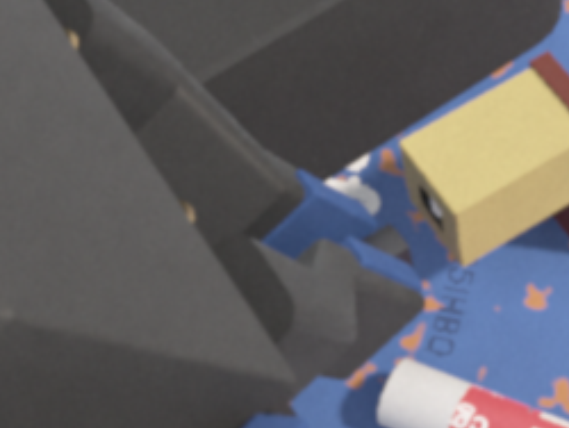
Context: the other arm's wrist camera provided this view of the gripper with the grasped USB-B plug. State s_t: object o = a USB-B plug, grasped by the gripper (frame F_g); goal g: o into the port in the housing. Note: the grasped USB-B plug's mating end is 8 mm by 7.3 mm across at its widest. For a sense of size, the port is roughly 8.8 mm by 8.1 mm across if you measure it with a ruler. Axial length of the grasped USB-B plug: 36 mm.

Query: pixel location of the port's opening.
(430, 207)
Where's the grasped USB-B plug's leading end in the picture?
(401, 243)
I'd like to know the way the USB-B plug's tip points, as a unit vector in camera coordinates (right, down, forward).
[0.81, -0.52, 0.26]
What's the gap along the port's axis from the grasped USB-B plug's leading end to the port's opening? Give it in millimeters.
7.6 mm
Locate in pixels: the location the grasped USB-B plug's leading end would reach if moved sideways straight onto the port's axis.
(397, 226)
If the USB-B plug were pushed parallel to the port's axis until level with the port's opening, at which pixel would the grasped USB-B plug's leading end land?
(434, 224)
